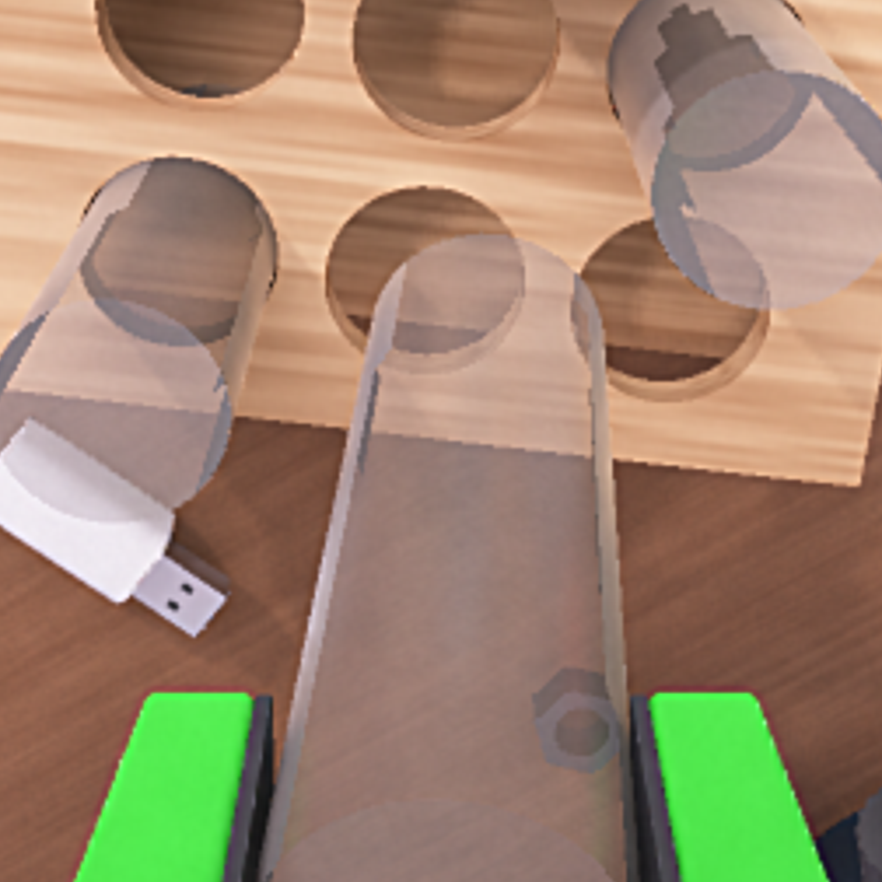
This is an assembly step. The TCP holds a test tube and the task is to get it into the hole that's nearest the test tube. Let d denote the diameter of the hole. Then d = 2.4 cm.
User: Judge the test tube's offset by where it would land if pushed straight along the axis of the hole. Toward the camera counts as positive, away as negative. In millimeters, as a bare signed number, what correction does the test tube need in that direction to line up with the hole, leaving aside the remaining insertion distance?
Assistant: -7.4
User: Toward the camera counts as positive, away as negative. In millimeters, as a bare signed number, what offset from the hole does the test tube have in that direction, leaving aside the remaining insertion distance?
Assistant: 7.4
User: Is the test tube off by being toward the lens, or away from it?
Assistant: Toward the lens, 7.4 mm.
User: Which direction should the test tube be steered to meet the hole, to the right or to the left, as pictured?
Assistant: It should be steered to the left.
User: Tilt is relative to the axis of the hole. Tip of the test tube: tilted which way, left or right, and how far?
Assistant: 3° to the right
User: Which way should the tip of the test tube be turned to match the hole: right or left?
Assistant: Left
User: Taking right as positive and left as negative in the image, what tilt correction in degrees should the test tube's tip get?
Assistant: -3°
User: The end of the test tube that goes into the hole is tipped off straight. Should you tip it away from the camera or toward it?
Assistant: away
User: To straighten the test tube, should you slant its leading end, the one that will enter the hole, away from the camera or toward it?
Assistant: away
